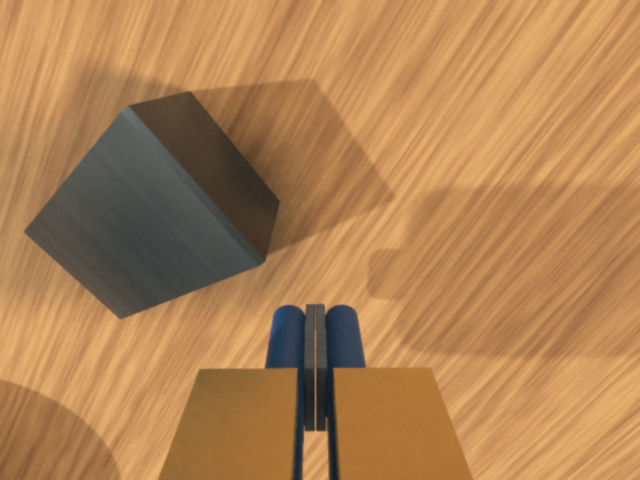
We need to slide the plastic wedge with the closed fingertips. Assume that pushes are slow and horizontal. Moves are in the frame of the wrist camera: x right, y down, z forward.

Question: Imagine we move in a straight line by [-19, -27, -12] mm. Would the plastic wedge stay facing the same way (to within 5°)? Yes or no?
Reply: No

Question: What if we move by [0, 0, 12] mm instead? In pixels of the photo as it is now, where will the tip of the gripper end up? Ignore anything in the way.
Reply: [315, 323]

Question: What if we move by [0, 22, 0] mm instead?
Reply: [315, 410]

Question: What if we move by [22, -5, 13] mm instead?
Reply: [387, 308]

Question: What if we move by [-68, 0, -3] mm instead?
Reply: [63, 335]

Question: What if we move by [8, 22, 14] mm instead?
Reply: [340, 394]

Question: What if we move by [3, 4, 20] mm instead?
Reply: [325, 331]
